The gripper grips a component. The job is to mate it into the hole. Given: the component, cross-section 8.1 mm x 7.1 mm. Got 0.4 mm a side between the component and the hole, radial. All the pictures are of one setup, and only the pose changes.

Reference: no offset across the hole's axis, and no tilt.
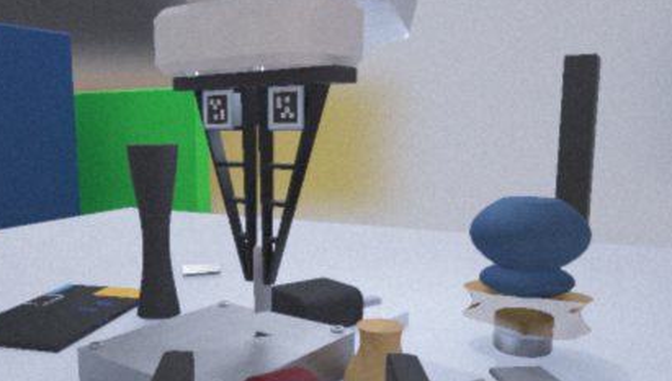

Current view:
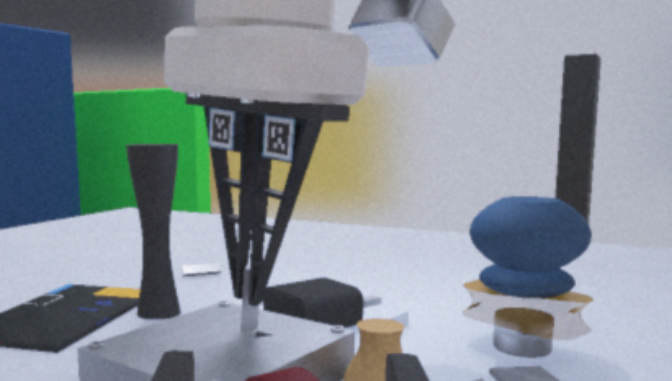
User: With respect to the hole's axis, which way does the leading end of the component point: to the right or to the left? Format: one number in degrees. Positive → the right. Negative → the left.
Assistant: -4
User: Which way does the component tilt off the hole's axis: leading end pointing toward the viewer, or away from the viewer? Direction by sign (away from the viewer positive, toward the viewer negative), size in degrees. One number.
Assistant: +4
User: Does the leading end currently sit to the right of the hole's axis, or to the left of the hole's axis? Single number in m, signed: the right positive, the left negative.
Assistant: -0.006
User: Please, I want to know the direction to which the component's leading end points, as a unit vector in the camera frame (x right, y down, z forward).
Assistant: [-0.06, 0.97, 0.23]
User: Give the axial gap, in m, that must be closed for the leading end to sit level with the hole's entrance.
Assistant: 0.001 m

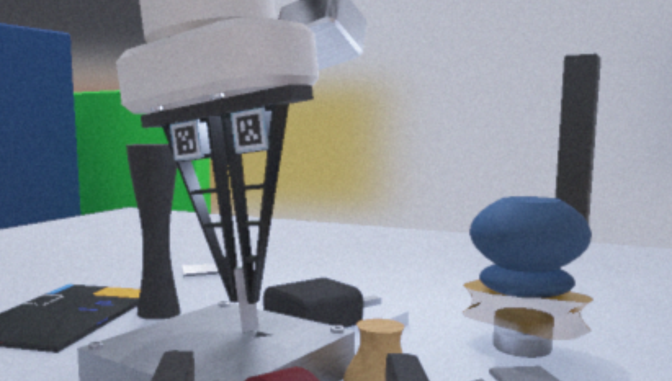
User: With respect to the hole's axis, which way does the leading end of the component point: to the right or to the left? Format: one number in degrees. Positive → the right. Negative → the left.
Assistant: +6
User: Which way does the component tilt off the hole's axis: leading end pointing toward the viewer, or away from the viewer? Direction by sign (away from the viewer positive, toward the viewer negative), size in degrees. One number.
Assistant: -4
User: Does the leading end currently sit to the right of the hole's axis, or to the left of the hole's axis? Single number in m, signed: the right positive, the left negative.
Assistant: -0.005
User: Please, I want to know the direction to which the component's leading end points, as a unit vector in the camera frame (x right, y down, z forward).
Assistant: [0.12, 0.99, 0.10]
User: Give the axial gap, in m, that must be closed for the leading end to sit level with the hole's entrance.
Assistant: 0.001 m

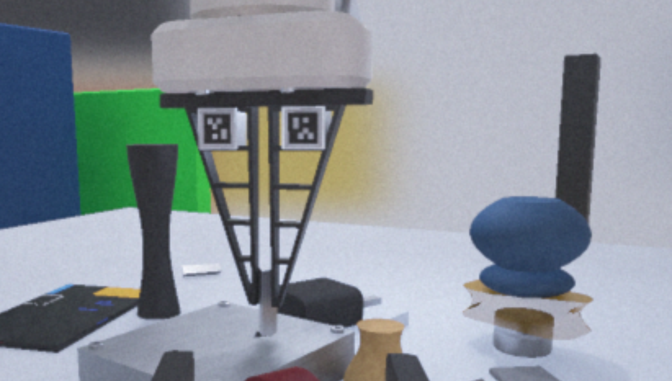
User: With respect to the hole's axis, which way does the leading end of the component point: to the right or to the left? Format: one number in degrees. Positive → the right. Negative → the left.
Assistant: 0
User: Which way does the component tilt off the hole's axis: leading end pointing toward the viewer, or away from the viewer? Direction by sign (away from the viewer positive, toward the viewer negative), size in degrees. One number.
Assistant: 0
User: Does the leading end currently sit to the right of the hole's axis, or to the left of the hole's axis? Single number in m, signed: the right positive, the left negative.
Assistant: +0.002
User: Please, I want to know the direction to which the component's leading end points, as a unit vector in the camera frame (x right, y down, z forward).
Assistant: [0.01, 0.99, 0.16]
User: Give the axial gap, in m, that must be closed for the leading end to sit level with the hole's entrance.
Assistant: 0.003 m
